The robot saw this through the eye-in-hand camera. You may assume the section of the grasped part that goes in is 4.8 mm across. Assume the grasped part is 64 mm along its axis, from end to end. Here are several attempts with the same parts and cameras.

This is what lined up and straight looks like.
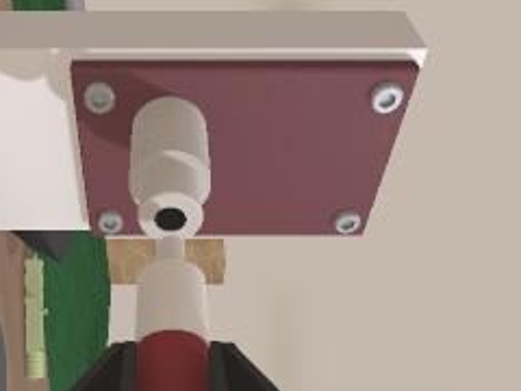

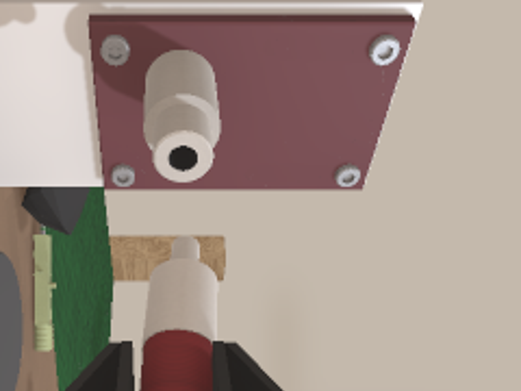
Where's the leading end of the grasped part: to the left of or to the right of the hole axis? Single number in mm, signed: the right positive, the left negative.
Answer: 0
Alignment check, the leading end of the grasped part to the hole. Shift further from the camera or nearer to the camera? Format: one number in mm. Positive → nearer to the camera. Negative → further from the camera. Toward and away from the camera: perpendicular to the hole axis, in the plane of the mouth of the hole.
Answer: 3

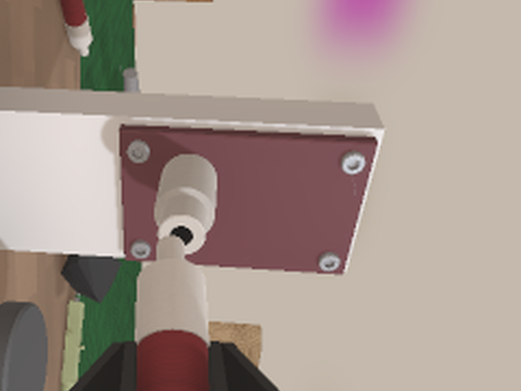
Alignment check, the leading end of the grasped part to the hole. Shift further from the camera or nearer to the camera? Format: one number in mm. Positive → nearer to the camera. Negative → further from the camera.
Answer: -22
